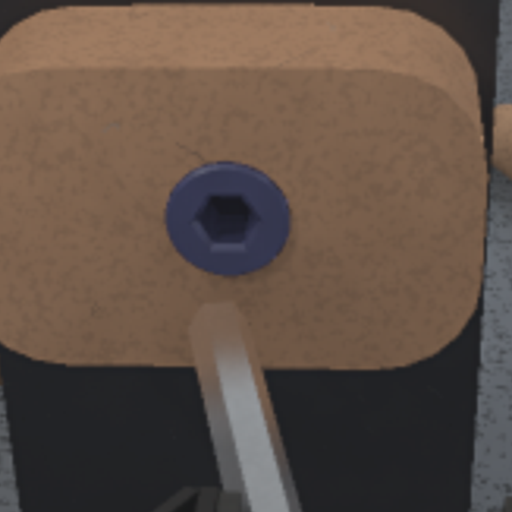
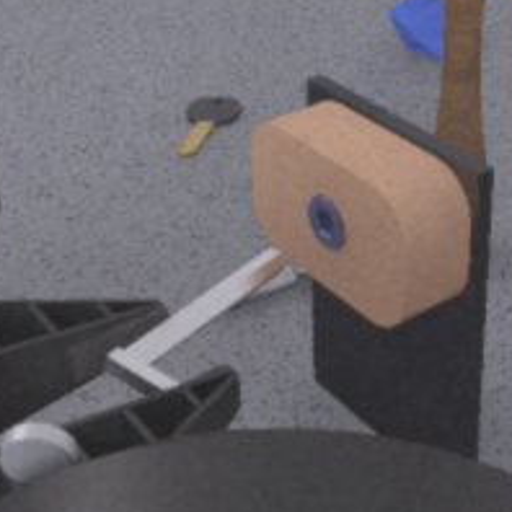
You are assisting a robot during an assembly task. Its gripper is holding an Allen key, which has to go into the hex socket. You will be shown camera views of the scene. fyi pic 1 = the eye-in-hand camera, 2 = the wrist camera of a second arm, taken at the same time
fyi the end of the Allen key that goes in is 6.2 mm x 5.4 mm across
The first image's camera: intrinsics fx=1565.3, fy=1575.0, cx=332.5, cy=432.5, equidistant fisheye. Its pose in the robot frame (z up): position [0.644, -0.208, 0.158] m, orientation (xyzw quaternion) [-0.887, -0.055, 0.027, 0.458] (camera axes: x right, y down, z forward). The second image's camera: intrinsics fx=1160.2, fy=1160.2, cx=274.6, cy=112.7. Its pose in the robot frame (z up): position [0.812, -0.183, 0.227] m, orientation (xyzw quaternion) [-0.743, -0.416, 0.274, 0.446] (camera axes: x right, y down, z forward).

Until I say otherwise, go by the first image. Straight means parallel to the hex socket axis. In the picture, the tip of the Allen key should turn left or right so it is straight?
right

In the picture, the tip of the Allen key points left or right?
left

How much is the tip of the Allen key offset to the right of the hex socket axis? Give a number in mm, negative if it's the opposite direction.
0.9

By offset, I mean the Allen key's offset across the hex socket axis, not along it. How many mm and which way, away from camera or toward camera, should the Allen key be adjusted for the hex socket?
4.1 mm toward the camera.

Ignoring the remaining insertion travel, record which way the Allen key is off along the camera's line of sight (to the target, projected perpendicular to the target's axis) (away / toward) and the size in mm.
Away, 4.1 mm

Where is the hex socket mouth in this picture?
(227, 223)

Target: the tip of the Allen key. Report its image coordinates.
(217, 323)

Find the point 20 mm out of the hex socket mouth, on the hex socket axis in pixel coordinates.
(208, 319)

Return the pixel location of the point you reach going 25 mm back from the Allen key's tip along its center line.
(255, 475)

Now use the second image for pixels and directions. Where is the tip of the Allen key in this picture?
(277, 259)

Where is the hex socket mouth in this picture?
(324, 223)

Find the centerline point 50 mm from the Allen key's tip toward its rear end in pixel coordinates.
(115, 374)

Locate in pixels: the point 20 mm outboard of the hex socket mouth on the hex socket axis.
(254, 253)

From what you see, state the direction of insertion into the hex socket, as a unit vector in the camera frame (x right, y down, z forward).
[0.82, -0.29, 0.50]

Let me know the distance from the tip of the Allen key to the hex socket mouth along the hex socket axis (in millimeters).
13.9 mm

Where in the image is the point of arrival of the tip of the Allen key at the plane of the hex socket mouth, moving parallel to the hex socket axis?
(324, 238)

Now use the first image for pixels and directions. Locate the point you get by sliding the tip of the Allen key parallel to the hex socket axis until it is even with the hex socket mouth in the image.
(229, 256)

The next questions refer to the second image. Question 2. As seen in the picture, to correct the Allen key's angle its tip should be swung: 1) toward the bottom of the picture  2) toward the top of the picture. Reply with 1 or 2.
1

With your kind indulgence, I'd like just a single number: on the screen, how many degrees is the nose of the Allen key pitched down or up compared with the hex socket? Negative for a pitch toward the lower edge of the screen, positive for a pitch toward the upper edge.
+10°
